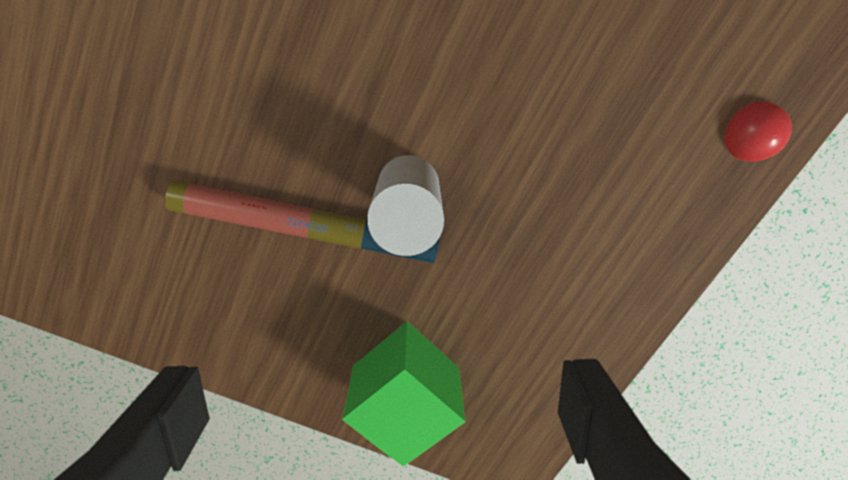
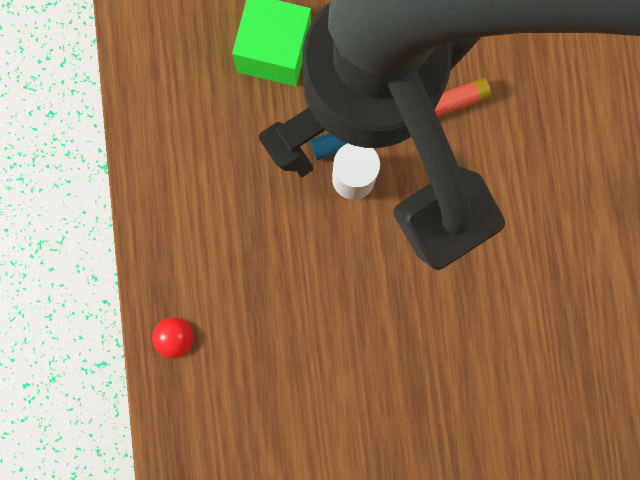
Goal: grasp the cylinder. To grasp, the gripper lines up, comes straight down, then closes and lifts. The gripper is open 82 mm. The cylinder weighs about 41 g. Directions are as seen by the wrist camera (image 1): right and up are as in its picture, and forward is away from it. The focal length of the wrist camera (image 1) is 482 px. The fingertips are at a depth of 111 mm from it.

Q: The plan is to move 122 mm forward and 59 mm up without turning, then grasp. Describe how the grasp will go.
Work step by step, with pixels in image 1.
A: Open fingertips: [318, 191] and [488, 188]
Their height above the table: 24 mm
Way in: clear.
The fingers overlap it by 32 mm from their tips.
Width at the pads: 32 mm
Once gripped, the pads press on it head-on.
Weight: about 41 g
Center of mass: [407, 201], 5 mm horizontally from the middle of where it's gripped
The pads can hold that.
Answer: It's held firmly, and lifts cleanly.

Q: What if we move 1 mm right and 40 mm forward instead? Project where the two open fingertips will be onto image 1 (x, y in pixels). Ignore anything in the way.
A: [266, 352] and [527, 347]

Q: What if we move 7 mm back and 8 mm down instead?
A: [189, 439] and [569, 432]
